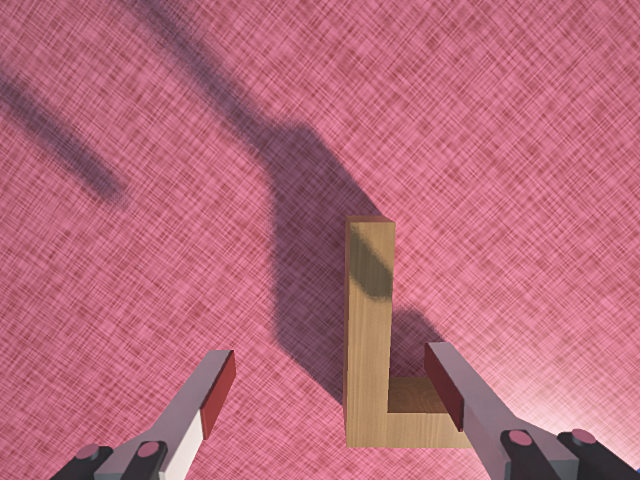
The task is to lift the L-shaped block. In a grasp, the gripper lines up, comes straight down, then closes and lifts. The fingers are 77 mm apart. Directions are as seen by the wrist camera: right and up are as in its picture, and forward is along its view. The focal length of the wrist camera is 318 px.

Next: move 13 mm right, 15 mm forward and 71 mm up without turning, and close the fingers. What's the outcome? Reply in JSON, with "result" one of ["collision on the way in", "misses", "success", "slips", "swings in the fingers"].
{"result": "misses"}
